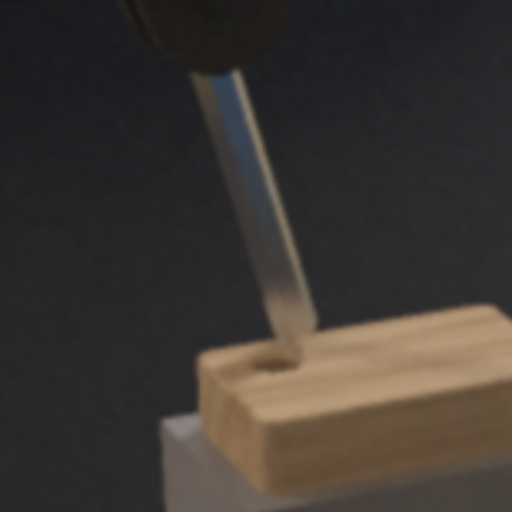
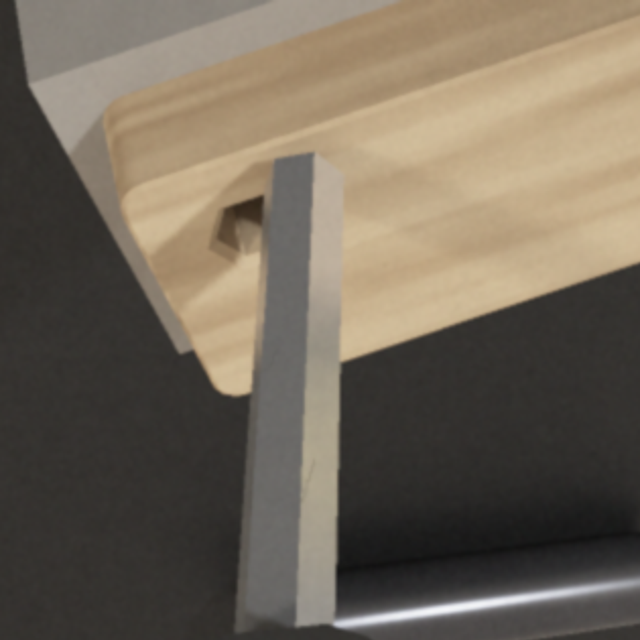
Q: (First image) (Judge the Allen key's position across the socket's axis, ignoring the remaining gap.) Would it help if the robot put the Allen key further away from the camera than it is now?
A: No

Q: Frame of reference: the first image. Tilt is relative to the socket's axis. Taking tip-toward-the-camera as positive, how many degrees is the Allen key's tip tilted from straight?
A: -3 degrees

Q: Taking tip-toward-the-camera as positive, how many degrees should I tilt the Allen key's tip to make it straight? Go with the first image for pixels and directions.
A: 3 degrees

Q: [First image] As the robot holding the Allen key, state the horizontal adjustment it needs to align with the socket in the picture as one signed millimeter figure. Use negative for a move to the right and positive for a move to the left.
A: +3.2 mm

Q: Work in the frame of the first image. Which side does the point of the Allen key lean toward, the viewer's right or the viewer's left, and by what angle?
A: The viewer's right, 14°

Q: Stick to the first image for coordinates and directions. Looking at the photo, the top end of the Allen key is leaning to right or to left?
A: left
